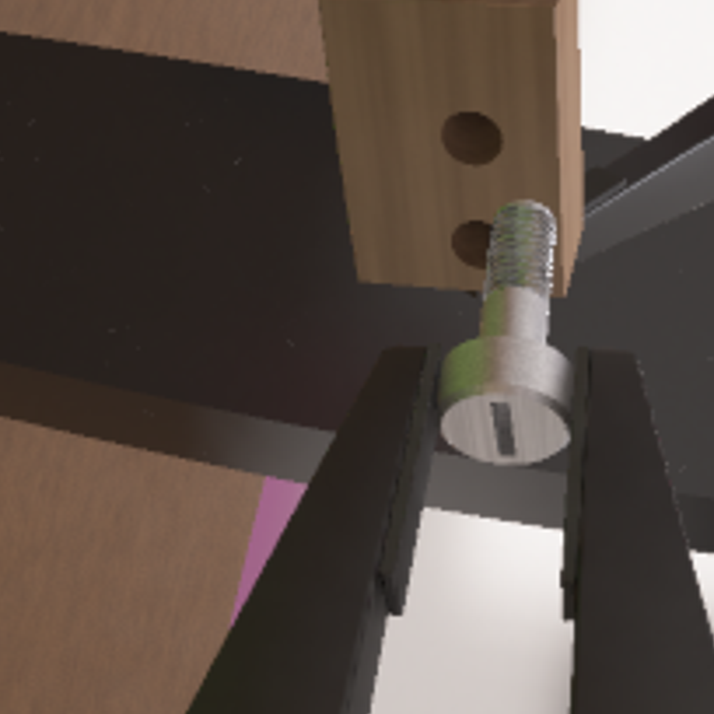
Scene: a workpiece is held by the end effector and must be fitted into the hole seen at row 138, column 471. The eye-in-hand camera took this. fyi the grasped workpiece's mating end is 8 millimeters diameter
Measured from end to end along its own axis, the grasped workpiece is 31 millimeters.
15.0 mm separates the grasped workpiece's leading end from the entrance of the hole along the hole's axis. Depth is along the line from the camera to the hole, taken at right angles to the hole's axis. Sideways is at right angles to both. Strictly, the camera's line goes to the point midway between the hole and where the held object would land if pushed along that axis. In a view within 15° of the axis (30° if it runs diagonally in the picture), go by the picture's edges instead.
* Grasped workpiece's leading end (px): (524, 221)
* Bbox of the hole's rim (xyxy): [441, 111, 503, 165]
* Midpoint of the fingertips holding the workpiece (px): (510, 365)
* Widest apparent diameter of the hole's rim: 64 px
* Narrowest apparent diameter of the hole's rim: 53 px
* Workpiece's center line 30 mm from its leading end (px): (504, 420)
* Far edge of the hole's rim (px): (463, 163)
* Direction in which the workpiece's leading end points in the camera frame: [0.01, -0.73, 0.68]
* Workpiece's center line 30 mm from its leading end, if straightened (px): (473, 384)
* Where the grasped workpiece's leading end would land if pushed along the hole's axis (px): (544, 157)

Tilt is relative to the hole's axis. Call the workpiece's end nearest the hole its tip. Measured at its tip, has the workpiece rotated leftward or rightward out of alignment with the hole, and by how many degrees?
Leftward, 9°

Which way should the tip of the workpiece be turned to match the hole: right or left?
Right

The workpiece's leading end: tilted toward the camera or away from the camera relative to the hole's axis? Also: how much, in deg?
Toward, 8°
